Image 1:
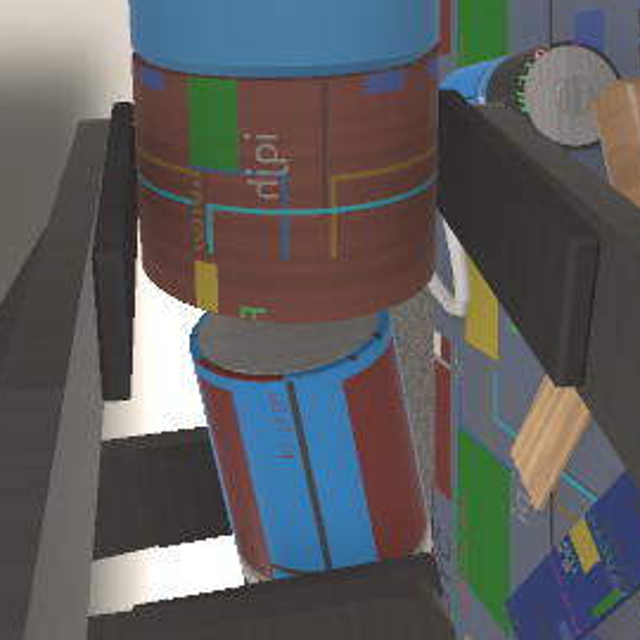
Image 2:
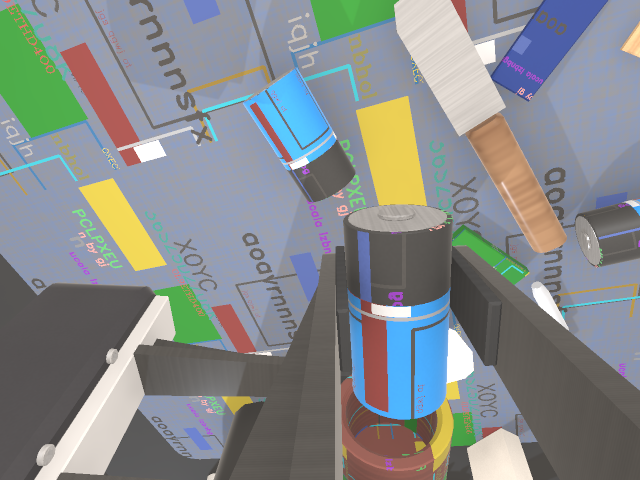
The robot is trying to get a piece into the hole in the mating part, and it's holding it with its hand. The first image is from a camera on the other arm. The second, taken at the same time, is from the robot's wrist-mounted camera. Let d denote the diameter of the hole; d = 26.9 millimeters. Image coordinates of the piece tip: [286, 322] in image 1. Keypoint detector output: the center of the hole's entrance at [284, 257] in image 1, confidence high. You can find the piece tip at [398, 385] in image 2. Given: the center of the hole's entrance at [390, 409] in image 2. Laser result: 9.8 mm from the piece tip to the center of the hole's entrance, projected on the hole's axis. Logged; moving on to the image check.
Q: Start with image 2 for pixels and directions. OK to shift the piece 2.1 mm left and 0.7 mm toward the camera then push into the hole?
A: Not yet. Swing the piece's back end 10.0° toward the camera, pivoting on its tip. Then make that move, and push it straight in.
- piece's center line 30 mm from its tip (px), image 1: [329, 524]
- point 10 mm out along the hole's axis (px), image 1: [285, 332]
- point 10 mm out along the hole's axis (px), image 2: [390, 386]
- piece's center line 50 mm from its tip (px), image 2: [396, 216]
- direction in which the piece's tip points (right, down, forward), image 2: [0.08, 0.94, 0.32]
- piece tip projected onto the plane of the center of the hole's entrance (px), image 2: [397, 408]
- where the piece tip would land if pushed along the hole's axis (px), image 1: [285, 250]
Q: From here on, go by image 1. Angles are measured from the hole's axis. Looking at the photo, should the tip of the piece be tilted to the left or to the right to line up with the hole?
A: To the right.
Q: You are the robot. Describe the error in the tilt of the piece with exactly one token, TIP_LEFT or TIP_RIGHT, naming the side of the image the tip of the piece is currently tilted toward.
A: TIP_LEFT
